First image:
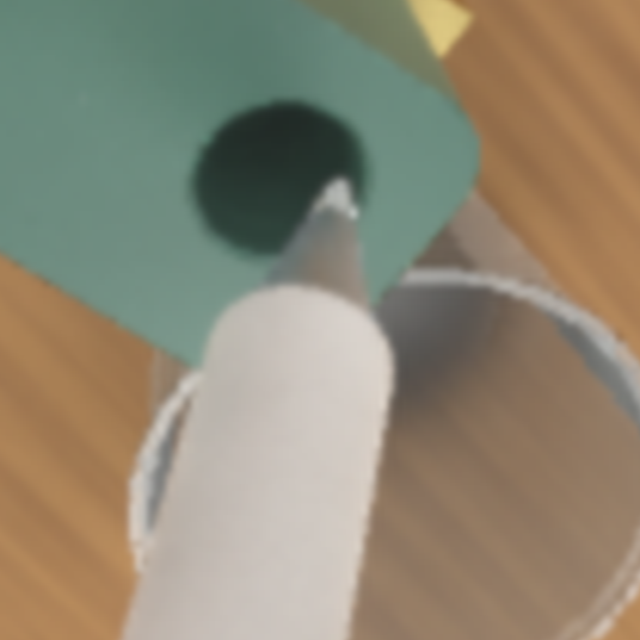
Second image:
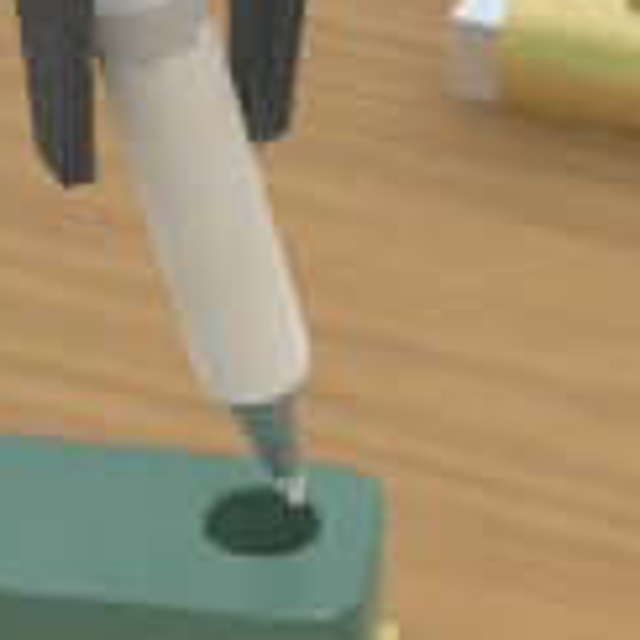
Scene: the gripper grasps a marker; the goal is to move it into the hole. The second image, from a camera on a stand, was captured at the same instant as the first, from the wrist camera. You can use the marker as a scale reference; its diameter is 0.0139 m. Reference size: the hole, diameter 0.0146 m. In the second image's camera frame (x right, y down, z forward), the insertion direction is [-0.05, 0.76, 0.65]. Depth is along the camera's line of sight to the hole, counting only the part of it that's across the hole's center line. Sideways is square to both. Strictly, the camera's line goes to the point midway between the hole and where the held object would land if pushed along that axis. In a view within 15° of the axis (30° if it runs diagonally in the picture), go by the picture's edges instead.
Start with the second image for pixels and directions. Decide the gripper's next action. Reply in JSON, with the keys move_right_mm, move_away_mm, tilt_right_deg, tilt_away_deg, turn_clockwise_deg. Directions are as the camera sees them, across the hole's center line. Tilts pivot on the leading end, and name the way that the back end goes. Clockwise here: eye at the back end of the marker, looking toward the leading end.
{"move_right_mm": -4.3, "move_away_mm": -2.3, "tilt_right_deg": 12, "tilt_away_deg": 12, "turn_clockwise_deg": 0}
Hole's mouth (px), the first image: (280, 183)
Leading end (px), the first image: (340, 187)
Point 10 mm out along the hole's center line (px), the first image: (297, 240)
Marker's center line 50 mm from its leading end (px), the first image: (248, 579)
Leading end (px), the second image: (296, 501)
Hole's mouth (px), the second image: (261, 519)
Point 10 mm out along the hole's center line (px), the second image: (261, 453)
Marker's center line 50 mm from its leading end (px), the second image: (209, 217)
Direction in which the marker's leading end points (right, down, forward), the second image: [0.15, 0.60, 0.78]
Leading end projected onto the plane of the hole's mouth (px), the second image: (296, 508)
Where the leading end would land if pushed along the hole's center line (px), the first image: (337, 181)
